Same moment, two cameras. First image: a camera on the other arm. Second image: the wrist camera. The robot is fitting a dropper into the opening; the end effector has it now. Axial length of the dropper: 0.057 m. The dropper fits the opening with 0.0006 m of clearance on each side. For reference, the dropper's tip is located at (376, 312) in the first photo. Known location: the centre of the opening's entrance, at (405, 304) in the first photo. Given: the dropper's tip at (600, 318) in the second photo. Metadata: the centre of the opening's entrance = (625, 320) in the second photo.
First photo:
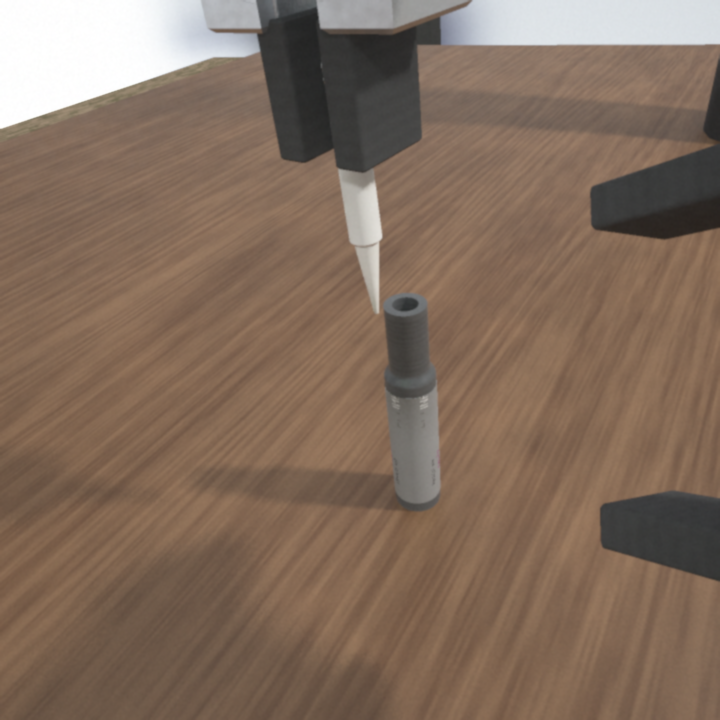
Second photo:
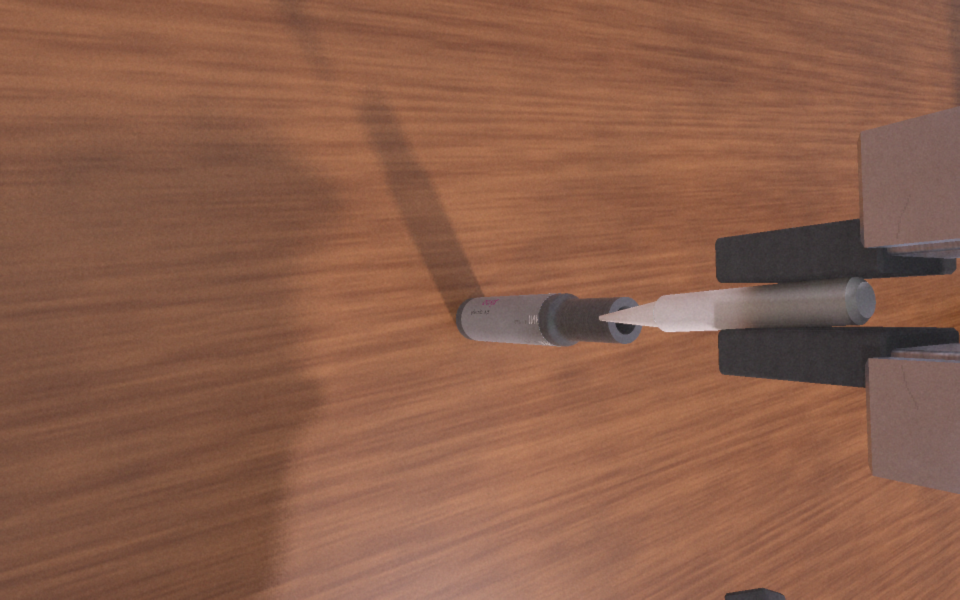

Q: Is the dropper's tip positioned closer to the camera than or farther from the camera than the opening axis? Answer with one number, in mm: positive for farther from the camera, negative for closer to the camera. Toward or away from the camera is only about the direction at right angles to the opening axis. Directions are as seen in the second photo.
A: -10.7
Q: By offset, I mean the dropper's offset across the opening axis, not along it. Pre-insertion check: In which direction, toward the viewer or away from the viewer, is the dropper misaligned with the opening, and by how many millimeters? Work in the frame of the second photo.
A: Toward the viewer, 10.7 mm
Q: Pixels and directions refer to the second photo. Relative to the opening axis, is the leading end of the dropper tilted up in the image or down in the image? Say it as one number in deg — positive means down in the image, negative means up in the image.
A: 2.8
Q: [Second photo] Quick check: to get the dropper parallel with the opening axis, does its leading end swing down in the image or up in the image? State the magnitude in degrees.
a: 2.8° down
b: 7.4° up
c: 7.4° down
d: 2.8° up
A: d
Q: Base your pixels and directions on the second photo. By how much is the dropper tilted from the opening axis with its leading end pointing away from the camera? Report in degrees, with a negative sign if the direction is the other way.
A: 0.0
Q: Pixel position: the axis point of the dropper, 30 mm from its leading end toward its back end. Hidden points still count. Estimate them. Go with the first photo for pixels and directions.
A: (359, 192)
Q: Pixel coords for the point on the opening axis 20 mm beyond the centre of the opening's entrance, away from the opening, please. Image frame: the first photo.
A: (400, 231)
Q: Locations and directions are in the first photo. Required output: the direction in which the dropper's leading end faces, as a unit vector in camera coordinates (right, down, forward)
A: [0.14, 0.81, 0.57]
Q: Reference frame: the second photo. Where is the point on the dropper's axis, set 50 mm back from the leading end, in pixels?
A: (818, 303)
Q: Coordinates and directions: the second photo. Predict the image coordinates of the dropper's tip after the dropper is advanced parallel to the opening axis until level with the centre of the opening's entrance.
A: (591, 318)
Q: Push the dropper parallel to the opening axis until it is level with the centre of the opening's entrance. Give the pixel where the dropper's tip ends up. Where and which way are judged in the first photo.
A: (377, 323)
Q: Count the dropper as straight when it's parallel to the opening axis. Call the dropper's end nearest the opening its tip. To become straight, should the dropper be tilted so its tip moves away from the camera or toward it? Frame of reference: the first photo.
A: It should be tilted so its tip moves away from the camera.
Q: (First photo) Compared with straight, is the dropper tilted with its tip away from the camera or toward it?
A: It's tilted with its tip toward the camera.
